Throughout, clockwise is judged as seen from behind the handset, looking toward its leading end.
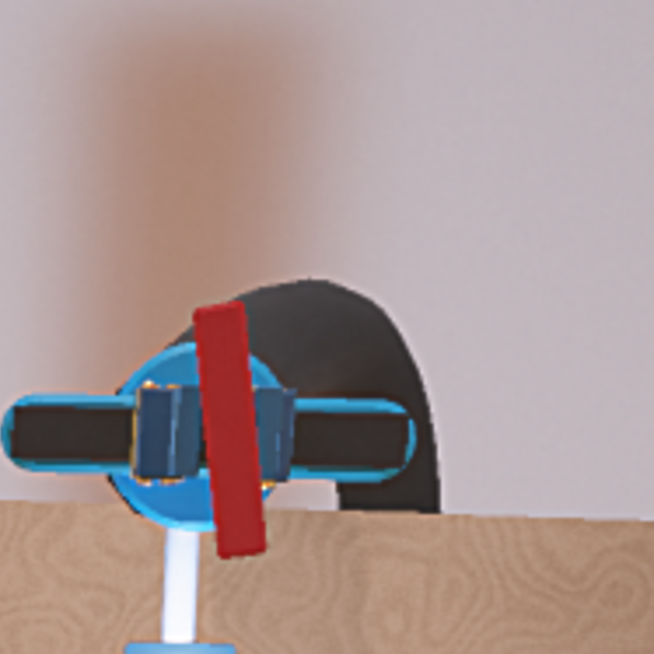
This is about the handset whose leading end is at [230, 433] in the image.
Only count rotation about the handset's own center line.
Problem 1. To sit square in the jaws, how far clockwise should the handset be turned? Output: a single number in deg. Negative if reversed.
-10

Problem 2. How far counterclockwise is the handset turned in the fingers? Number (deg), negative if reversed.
-10
